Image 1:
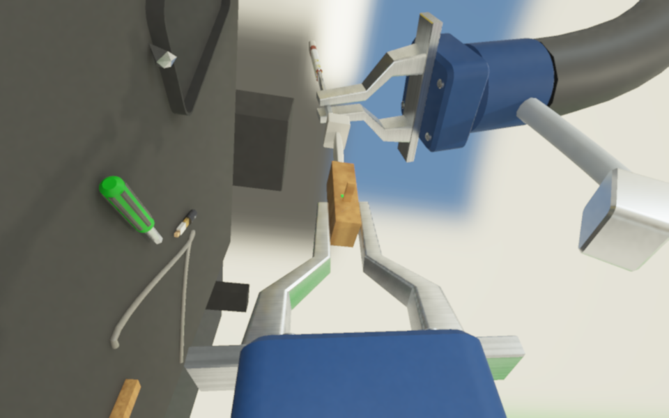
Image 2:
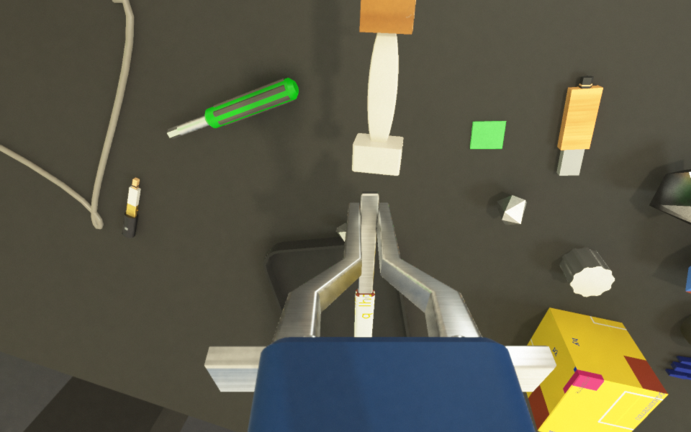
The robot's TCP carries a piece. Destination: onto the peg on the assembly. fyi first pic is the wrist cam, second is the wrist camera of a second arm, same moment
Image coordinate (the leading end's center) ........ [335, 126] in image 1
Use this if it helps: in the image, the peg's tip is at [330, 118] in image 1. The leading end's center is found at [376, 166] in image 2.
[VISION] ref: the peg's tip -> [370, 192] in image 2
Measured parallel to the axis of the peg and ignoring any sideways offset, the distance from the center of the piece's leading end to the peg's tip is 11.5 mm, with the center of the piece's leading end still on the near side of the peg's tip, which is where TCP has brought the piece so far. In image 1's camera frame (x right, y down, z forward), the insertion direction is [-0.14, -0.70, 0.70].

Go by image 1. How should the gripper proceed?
Tilt the piece's rear end 5 degrees right and 3 degrees to the far side, pivoting on its leading end. Roll it 10 degrees counterclockwise, as seen from its rear end. Shift the piece 1.7 mm left and 1.4 mm to the far side. Then push it straight on.

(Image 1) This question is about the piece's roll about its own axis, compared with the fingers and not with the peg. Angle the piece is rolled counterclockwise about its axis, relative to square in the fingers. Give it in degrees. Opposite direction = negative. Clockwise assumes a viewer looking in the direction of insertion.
-10
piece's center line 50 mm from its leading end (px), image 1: [340, 187]
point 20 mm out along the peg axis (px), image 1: [335, 138]
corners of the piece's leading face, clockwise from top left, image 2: [356, 157], [400, 162], [398, 176], [351, 171]
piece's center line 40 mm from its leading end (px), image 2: [386, 35]
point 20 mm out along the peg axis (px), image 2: [372, 141]
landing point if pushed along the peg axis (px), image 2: [375, 194]
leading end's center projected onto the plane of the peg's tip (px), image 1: [332, 115]

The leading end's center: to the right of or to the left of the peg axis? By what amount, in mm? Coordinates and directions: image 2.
right, 1.8 mm

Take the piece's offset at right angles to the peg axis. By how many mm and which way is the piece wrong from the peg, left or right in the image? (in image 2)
1.8 mm right
